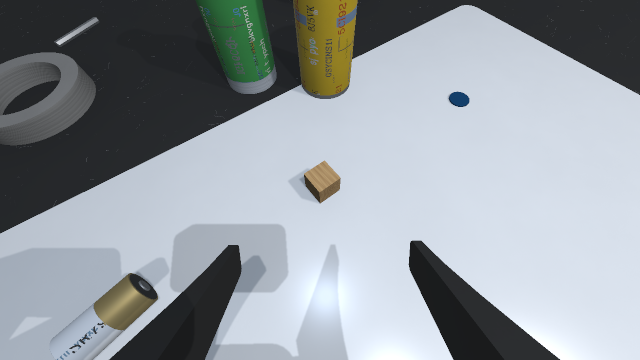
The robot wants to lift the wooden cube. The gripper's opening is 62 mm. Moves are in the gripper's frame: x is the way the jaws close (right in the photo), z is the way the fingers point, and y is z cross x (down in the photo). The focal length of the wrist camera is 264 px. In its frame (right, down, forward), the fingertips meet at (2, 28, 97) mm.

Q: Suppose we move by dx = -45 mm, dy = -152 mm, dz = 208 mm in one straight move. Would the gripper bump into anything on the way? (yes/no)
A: yes
